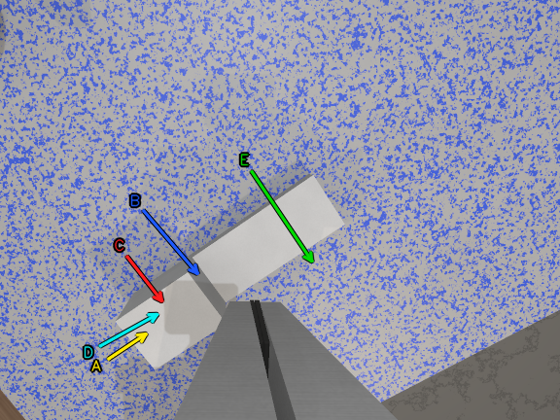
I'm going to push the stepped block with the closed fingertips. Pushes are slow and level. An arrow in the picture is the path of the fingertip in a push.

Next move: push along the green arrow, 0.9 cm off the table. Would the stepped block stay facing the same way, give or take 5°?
No
